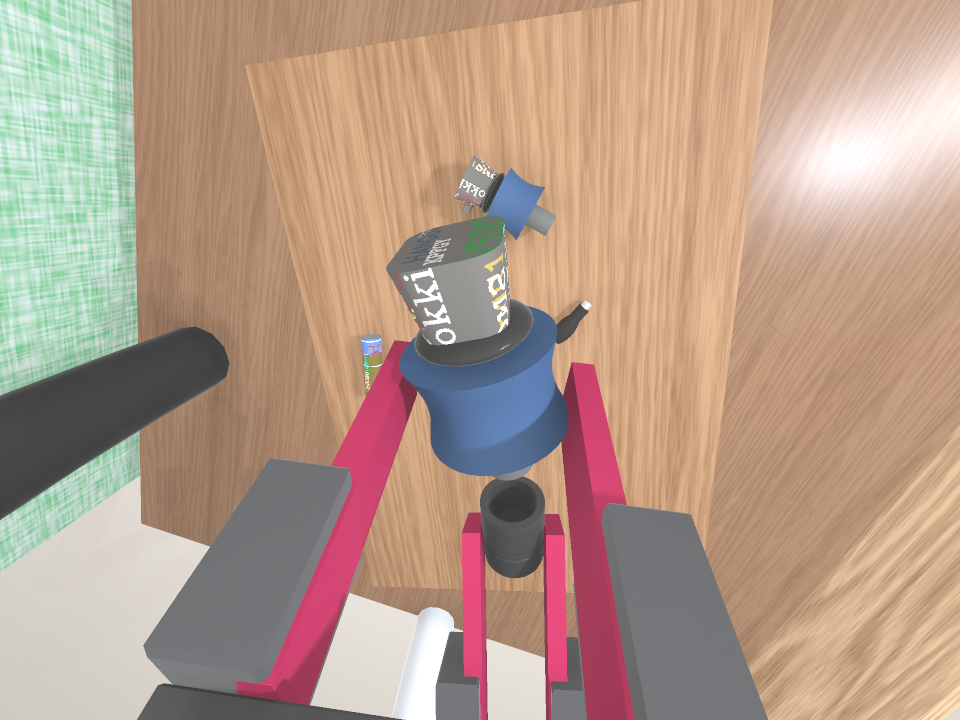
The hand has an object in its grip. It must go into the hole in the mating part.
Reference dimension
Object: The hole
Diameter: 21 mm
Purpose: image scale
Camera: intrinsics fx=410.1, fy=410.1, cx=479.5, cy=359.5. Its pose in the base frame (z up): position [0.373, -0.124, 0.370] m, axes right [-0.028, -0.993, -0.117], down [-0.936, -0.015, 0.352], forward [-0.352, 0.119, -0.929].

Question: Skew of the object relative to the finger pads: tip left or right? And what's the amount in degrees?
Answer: 18 degrees right
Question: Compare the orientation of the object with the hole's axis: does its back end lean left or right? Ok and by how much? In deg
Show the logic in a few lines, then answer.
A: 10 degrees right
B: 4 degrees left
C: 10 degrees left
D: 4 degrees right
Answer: Tip at [510, 461]
50 mm back along its center line: [479, 351]
If it were straight, that would be at [506, 350]
The difference has a component of 26.8 px left
At about 3.17 px/mm, that's 26.8 / 3.17 = 8.5 mm
Its back end leans asin(8.5 / 50) = 10° that way, so its tip points right
Final answer: C
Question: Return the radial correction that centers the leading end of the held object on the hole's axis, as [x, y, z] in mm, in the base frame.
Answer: [0.5, -0.2, -2.0]
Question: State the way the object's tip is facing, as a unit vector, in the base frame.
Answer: [-0.96, -0.18, -0.21]
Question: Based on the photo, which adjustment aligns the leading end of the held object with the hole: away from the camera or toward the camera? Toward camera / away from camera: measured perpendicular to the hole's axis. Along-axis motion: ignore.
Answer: away
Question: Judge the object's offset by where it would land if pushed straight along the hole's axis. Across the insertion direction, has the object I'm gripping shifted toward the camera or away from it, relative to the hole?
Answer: It has shifted toward the camera.
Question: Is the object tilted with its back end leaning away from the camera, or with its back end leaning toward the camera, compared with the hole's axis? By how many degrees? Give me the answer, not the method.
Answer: 1 degree away
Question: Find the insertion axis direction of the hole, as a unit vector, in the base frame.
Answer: [-0.97, -0.01, -0.22]
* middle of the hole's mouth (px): [512, 500]
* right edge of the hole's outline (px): [537, 499]
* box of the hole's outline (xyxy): [487, 480, 537, 522]
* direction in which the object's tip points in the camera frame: [0.23, 0.83, 0.51]
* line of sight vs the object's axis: 45 degrees
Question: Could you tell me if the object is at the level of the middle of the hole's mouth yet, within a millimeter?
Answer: no
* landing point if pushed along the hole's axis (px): [511, 504]
